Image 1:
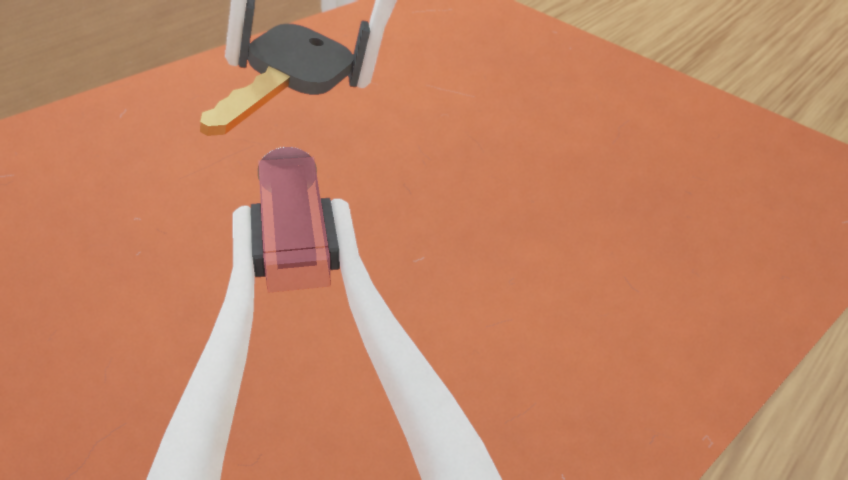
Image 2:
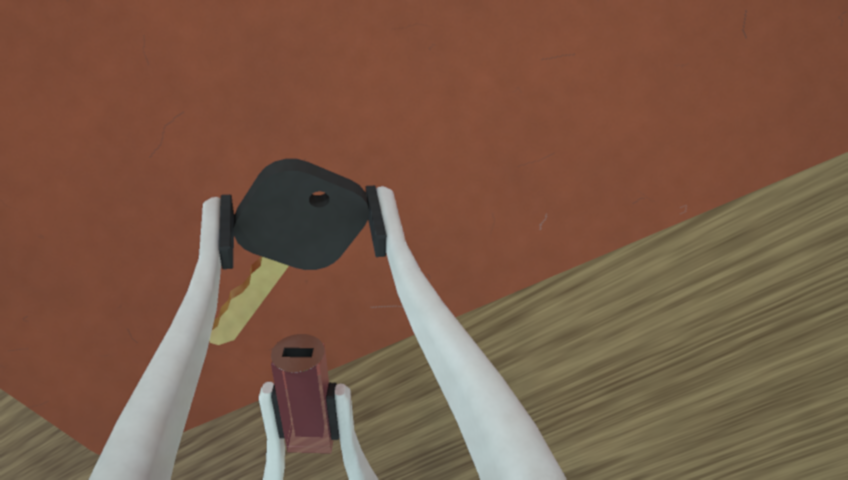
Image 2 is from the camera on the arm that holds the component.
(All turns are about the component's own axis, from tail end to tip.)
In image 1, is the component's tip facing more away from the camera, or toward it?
toward
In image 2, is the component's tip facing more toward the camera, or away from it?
away
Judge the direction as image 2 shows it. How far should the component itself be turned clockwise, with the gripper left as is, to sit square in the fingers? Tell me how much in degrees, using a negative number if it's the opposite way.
-1
